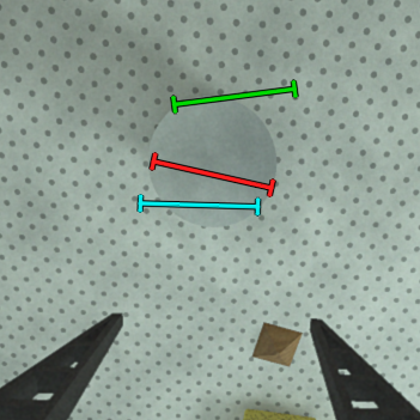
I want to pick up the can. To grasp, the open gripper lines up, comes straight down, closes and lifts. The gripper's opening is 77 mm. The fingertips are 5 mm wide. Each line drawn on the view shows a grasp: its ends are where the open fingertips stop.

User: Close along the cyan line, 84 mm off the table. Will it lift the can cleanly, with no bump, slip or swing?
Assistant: No.
